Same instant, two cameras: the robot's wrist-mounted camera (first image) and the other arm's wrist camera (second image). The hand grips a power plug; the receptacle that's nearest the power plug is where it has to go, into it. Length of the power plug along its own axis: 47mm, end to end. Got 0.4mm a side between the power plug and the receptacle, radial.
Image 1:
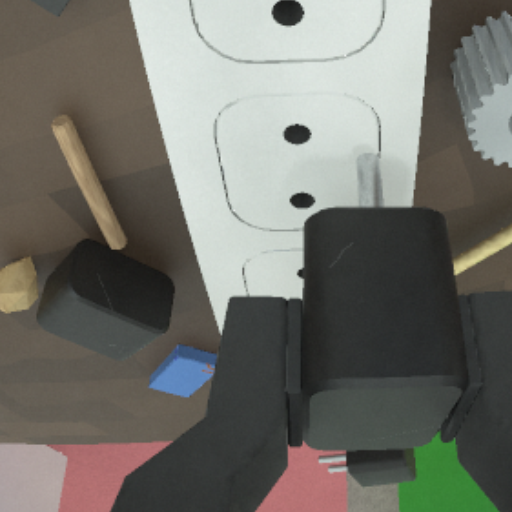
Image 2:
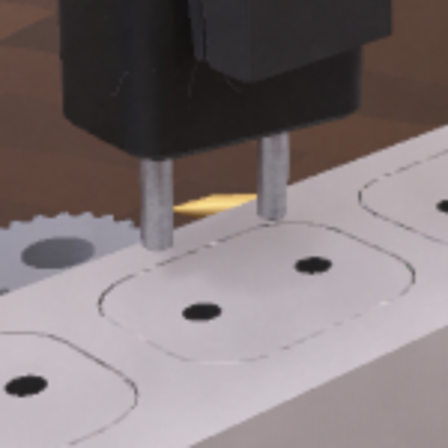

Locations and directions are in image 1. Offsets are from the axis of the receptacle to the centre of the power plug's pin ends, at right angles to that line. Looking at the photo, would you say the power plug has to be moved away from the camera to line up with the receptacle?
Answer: No
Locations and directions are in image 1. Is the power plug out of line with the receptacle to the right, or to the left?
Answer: right
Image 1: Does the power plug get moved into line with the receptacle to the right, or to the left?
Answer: left
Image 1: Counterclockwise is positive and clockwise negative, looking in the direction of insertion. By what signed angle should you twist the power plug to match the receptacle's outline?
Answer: +3°
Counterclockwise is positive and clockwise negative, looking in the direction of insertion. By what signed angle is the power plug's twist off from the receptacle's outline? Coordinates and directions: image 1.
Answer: -3°
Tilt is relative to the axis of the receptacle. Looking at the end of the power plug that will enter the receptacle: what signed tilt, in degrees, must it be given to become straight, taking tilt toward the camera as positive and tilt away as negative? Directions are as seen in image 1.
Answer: -4°
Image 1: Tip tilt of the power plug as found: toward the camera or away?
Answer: As found, the tip is tilted 4° toward the camera.
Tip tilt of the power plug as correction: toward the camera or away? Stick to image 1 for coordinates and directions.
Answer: As correction, the tip should be tilted 4° away from the camera.
